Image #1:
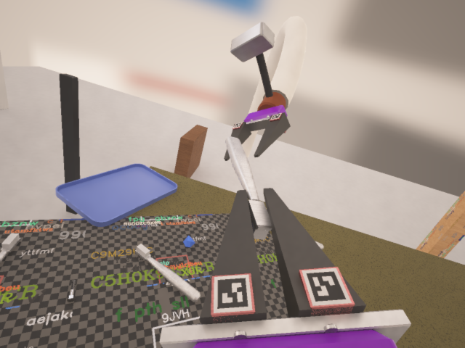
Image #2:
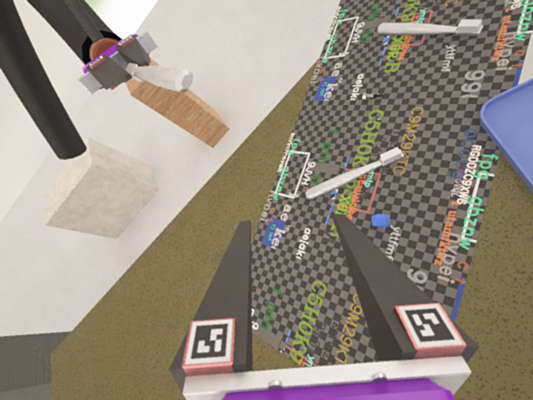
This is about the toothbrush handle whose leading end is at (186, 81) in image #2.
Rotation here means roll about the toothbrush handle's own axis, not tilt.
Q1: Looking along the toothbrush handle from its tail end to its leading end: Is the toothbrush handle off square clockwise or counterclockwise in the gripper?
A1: clockwise
